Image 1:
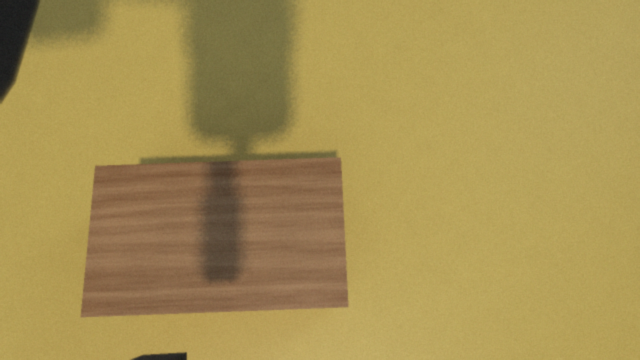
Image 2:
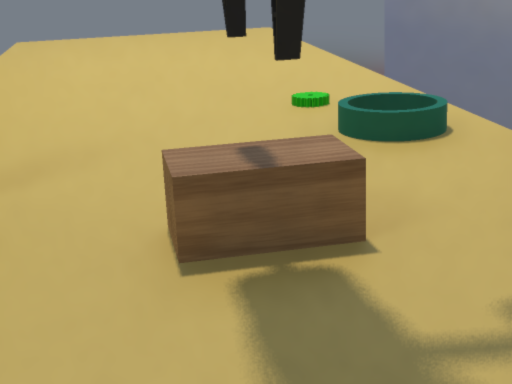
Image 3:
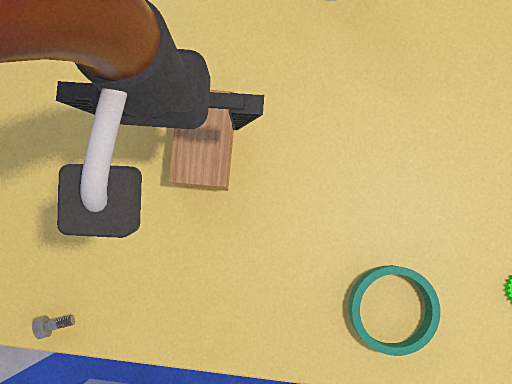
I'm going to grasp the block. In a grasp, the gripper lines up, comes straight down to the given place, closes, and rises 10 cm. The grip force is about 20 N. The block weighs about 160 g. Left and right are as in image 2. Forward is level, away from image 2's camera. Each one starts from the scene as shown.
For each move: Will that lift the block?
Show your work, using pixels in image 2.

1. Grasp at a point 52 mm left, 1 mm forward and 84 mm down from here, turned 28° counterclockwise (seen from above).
Open fingertips: [115, 191] and [231, 233]
Their height above the table: 21 mm
Way in: clear.
The fingers overlap it by 25 mm from their tips.
They meet a corner or a slope.
That's too steep for friction to hold.
Answer: No

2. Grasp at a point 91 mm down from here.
Open fingertips: [245, 191] and [292, 254]
Their height above the table: 14 mm
Way in: clear.
The fingers overlap it by 32 mm from their tips.
Width at the pads: 58 mm
Once gripped, the pads press on it head-on.
Weight: about 160 g
Center of mass: [260, 194], 2 mm horizontally from the middle of where it's gripped
The pads can hold that.
Answer: Yes

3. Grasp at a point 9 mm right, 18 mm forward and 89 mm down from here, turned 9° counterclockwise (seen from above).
Open fingertips: [247, 180] and [324, 233]
Their height above the table: 16 mm
Way in: clear.
The fingers overlap it by 30 mm from their tips.
Width at the pads: 61 mm
Once gripped, the pads press on it about 10° from head-on.
Weight: about 160 g
Center of mass: [260, 194], 11 mm horizontally from the middle of where it's gripped
The pads can hold that.
Answer: Yes
